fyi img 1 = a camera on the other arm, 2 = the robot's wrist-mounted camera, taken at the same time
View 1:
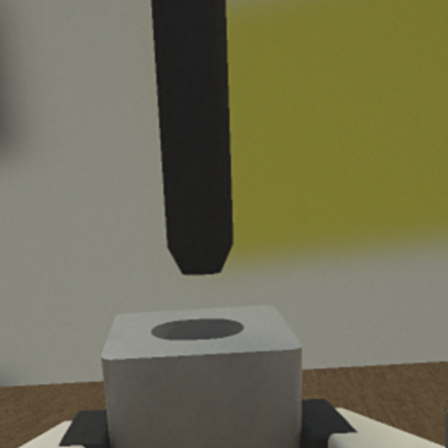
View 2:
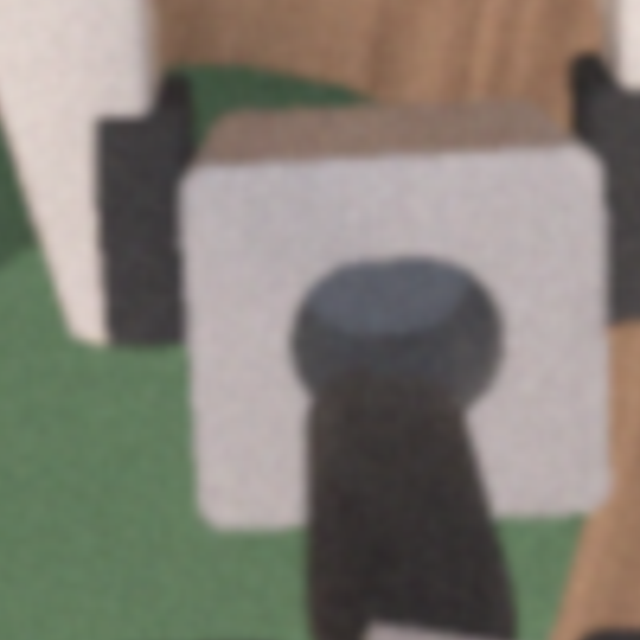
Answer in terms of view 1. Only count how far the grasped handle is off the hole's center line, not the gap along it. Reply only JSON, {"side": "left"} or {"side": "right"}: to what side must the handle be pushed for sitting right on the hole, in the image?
{"side": "left"}

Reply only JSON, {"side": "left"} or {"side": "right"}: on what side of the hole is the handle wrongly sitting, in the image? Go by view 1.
{"side": "right"}

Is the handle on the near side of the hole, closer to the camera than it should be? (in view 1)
No

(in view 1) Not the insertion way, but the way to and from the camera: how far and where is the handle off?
3 mm too far from the camera

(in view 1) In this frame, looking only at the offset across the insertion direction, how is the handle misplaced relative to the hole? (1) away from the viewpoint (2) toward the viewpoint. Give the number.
1
